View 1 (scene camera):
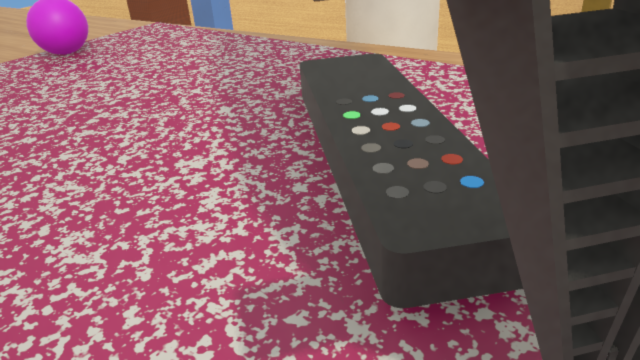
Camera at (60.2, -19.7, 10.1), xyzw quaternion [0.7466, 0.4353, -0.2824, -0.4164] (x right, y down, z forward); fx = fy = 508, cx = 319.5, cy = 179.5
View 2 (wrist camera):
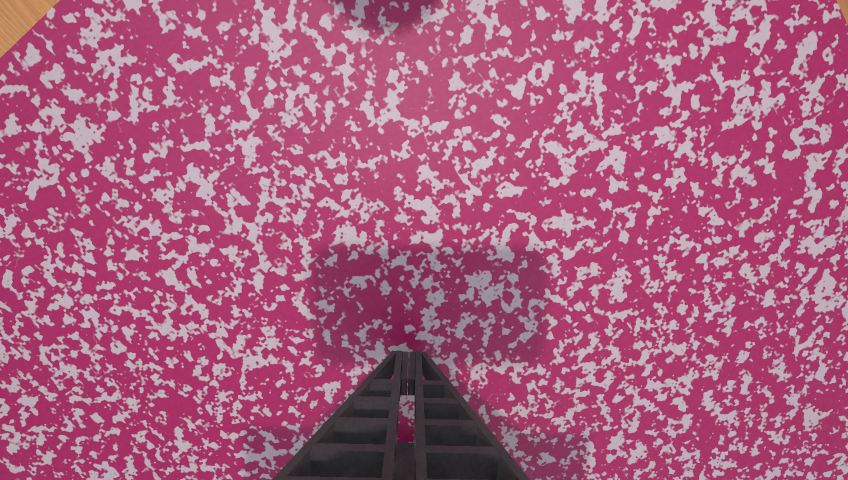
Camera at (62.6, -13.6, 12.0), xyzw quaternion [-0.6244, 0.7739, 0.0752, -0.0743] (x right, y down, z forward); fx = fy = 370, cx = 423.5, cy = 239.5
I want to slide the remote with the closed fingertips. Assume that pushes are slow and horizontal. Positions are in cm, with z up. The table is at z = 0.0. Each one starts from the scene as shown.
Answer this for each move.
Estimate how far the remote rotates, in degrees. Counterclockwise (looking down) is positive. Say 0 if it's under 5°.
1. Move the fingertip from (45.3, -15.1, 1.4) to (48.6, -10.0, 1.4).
20
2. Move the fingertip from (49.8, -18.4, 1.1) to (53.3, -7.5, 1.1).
31
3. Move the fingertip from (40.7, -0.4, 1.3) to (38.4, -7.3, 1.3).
18
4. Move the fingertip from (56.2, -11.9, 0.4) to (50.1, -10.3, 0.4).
0
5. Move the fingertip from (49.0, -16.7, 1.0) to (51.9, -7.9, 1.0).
31
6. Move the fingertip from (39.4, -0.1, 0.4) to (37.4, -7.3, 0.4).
20
